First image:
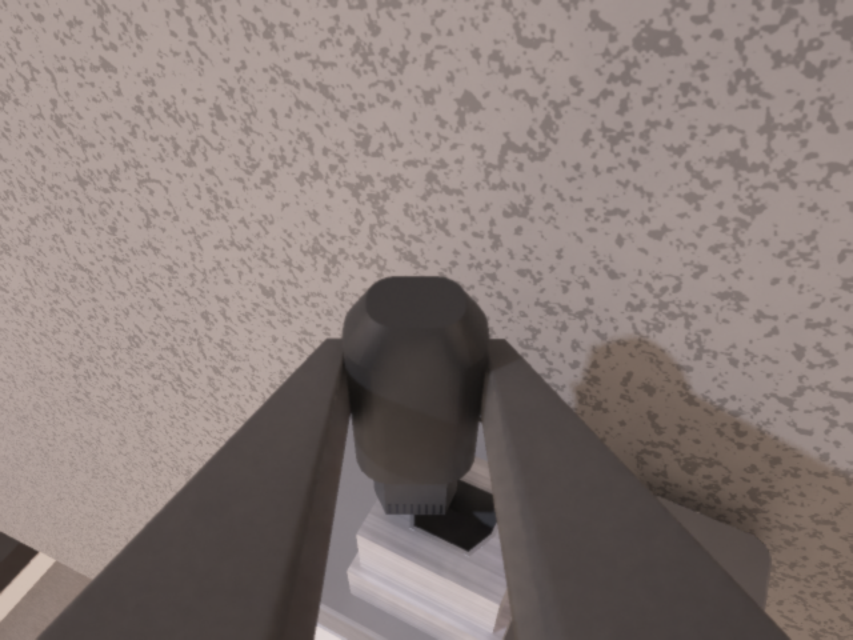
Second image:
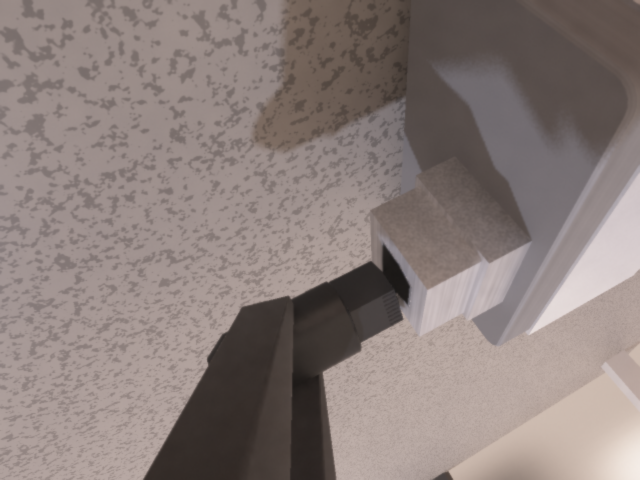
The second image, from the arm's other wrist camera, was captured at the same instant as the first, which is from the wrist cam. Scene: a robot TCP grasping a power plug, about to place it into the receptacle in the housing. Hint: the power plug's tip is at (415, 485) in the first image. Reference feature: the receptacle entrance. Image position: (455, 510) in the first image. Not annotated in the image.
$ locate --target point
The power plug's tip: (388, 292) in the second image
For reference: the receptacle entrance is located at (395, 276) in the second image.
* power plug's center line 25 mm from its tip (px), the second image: (306, 335)
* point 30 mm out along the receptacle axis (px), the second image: (291, 330)
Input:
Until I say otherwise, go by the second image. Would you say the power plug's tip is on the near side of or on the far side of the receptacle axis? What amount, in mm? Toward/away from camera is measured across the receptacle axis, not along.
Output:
far side, 8 mm
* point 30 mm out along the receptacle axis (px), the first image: (463, 419)
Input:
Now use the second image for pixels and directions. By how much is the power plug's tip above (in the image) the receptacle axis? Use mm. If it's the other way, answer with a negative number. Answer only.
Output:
-3
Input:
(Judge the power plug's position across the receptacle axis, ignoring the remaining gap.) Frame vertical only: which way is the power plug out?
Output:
Toward the bottom
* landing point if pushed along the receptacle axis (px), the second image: (394, 289)
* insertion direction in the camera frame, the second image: [0.89, -0.44, 0.16]
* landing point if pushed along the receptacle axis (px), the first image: (415, 489)
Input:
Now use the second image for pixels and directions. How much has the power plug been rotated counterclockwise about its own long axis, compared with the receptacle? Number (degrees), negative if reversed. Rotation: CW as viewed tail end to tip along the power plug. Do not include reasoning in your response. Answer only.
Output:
27
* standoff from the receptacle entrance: 2 mm
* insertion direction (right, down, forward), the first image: [-0.01, 0.68, 0.73]
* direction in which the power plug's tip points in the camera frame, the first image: [-0.01, 0.68, 0.73]
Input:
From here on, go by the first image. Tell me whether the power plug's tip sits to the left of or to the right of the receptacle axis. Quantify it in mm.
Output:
left, 8 mm
